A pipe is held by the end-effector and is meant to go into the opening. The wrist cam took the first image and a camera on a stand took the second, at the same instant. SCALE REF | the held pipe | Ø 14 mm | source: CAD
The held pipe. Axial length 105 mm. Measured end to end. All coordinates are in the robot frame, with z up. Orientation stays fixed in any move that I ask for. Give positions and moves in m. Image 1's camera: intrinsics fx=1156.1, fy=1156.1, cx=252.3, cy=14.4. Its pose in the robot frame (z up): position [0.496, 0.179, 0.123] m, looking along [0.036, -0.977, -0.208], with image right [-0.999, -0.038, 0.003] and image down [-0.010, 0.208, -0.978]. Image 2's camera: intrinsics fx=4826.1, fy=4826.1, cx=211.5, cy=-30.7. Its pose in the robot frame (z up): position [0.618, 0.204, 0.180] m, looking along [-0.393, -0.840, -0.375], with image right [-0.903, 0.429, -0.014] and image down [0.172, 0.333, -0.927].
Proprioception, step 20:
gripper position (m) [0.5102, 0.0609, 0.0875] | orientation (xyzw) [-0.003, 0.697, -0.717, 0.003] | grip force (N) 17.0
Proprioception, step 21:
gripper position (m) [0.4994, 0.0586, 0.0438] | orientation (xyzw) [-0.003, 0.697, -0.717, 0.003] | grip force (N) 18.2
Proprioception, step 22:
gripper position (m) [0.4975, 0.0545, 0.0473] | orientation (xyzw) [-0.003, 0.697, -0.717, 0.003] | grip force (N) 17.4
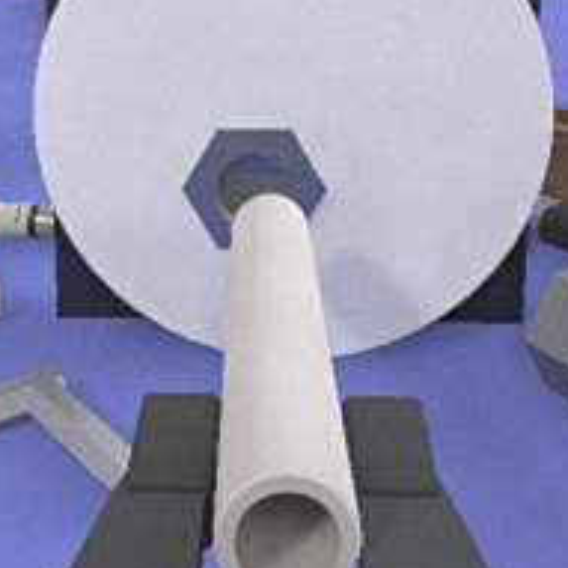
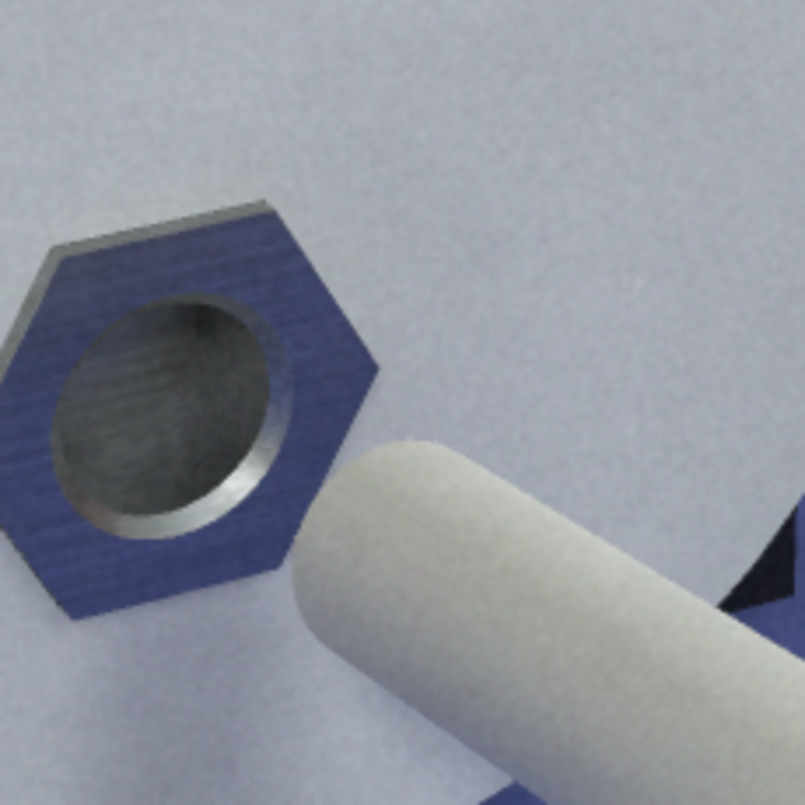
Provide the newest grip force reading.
17.4 N
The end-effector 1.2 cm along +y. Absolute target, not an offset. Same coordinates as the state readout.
[0.4975, 0.0665, 0.0473]
